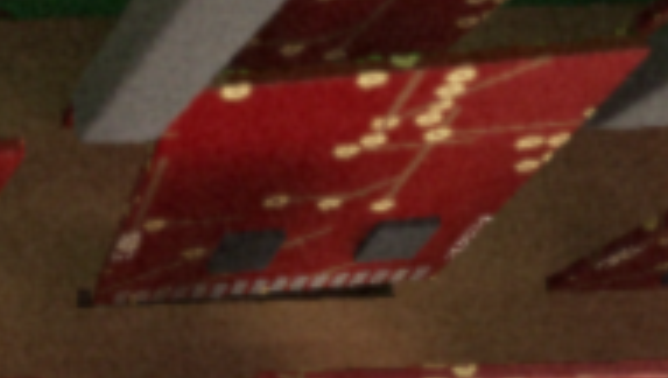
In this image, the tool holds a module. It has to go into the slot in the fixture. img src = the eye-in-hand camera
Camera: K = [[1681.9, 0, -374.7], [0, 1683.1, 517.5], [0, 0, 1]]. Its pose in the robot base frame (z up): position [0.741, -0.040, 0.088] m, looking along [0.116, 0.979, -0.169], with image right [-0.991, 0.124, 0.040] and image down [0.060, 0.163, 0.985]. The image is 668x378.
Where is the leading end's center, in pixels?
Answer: [260, 285]
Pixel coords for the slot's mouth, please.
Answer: [235, 293]
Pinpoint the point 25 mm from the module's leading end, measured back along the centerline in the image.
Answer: [322, 192]
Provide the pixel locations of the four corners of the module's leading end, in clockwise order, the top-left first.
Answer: [91, 291], [431, 264], [433, 279], [93, 305]
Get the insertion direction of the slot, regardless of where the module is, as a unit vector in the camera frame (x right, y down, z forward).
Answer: [-0.03, 0.17, 0.99]
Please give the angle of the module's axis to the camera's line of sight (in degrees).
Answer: 23
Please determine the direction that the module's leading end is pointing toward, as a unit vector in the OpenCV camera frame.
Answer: [0.14, 0.21, 0.97]
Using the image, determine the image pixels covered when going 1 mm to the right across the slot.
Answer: 9.0
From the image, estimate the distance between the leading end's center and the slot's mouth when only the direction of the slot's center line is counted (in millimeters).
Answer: 6.2
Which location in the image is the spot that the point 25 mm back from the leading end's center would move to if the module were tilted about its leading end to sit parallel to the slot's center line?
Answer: [369, 201]
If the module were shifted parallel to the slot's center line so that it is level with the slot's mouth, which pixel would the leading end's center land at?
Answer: [237, 302]
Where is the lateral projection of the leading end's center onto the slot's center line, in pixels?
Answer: [258, 275]
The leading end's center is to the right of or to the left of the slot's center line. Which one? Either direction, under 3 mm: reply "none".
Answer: none
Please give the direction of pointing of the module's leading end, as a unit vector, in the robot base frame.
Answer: [-0.01, 1.00, 0.04]
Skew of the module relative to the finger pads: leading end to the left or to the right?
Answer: right
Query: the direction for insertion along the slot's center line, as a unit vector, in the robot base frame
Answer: [0.15, 0.99, 0.00]
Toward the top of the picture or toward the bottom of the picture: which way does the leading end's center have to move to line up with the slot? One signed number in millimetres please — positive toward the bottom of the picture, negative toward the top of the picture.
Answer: -1.1
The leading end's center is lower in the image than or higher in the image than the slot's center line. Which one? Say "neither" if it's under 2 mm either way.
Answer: neither
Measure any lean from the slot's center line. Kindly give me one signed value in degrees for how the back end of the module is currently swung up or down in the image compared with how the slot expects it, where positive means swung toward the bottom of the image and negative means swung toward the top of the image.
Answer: -2°
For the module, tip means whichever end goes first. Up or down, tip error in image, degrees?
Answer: Down 2°
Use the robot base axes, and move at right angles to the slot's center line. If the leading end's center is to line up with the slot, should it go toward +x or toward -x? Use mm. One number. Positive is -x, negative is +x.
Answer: -0.1
